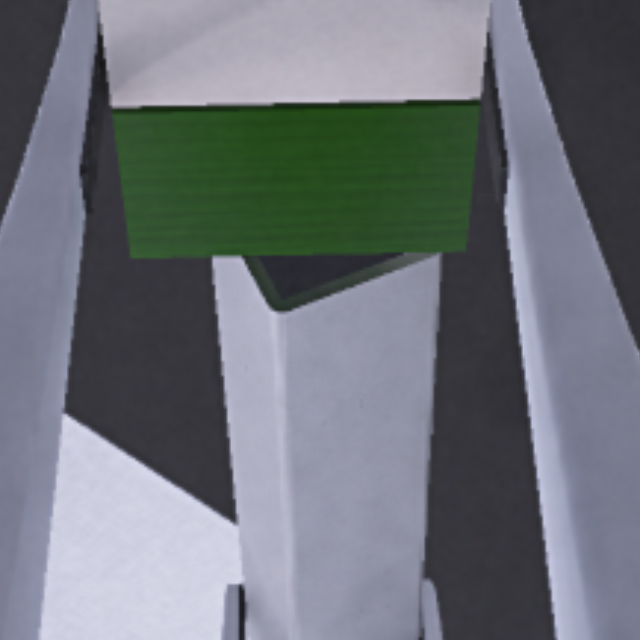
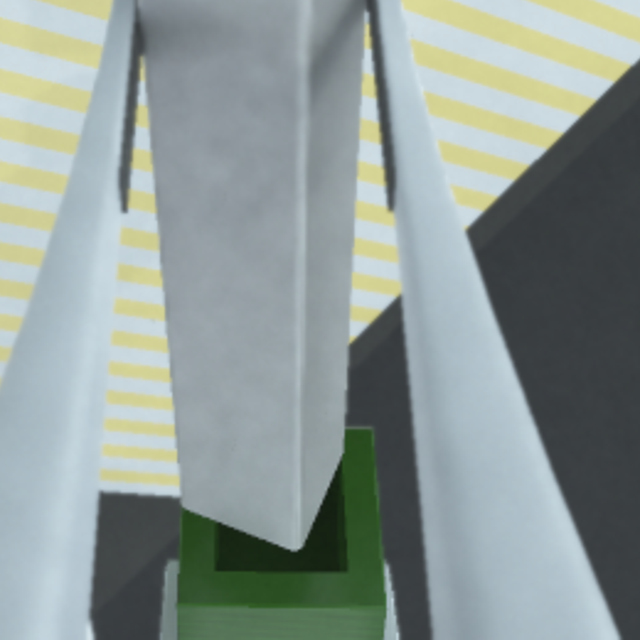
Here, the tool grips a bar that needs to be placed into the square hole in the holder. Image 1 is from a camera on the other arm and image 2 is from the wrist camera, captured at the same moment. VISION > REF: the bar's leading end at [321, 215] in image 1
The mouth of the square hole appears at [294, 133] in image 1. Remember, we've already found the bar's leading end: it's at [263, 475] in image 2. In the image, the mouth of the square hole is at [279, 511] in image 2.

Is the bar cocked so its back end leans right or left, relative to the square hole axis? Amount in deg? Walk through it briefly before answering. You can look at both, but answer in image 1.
Tip at [321, 215]
50 mm back along its center line: [326, 462]
If it were straight, that would be at [321, 462]
The difference has a component of 5.8 px right
At about 7.77 px/mm, that's 5.8 / 7.77 = 0.7 mm
Its back end leans asin(0.7 / 50) = 1° that way, so its tip points left
Final answer: right, 1°

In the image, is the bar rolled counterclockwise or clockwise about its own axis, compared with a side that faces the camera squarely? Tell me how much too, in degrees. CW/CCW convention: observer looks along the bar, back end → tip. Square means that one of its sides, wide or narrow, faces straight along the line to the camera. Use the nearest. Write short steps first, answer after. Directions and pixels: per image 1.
Across its tip, its midline runs from [236, 247] to [404, 185]
Square to the camera, that would run from [229, 217] to [414, 214]
So it's rolled about 24° clockwise
Final answer: clockwise, 24°

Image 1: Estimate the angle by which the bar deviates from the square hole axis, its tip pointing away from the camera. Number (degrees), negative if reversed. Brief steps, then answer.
Tip at [321, 215]
50 mm back along its center line: [326, 462]
If it were straight, that would be at [321, 462]
The difference has a component of 0.4 px away from the camera
At about 6.89 px/mm, that's 0.4 / 6.89 = 0.1 mm
Its back end leans asin(0.1 / 50) = 0° that way
Final answer: 0

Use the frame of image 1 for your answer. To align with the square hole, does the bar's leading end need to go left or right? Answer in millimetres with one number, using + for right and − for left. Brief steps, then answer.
Tip at [321, 215], square hole at [294, 133]
Gap along the axis ≈ 12.2 mm
Pushed straight in, it lands at [321, 140]
Its miss has a component of 27.1 px right
Scale that way ≈ 9.68 px/mm
Offset = 27.1 / 9.68 = 2.8 mm
Final answer: -2.8

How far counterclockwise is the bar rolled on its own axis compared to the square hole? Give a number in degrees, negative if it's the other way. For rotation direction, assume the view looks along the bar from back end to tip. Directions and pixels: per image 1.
-23

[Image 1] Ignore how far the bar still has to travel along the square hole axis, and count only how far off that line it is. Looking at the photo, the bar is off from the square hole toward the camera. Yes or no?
Yes

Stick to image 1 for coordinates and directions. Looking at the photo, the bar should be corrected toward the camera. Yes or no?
No
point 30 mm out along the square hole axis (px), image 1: [296, 306]
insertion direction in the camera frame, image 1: [-0.03, -0.73, -0.68]
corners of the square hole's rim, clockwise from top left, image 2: [216, 454], [341, 455], [348, 573], [213, 571]
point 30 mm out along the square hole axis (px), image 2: [282, 402]
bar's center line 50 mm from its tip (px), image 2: [260, 264]
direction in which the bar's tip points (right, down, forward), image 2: [0.03, 0.76, 0.65]
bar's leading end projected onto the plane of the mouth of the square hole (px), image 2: [262, 517]
